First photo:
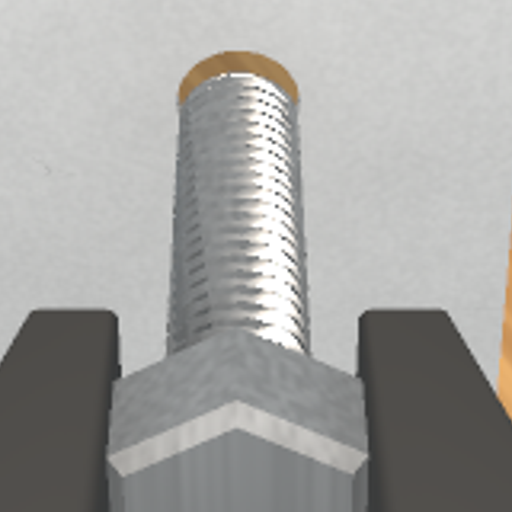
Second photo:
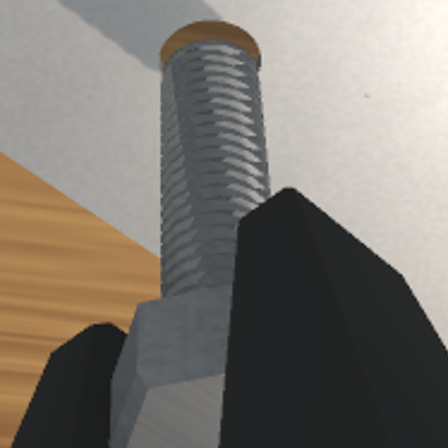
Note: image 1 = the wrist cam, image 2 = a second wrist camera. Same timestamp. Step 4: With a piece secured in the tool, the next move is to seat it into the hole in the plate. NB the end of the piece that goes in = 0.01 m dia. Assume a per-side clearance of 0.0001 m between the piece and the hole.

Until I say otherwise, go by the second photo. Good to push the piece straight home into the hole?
Yes. It's lined up and straight, so push it straight in.
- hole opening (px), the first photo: (238, 102)
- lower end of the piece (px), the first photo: (238, 118)
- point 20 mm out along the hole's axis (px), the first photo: (238, 258)
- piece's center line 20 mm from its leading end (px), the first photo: (238, 279)
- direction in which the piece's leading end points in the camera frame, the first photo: [0.00, -0.50, 0.86]
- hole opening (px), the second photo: (210, 61)
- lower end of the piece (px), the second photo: (210, 76)
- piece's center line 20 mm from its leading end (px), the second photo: (216, 220)
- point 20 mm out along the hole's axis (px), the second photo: (215, 200)
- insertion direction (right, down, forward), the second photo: [-0.03, -0.57, 0.82]
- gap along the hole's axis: 2.4 mm
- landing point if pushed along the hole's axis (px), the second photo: (210, 61)
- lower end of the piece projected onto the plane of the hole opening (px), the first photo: (238, 102)
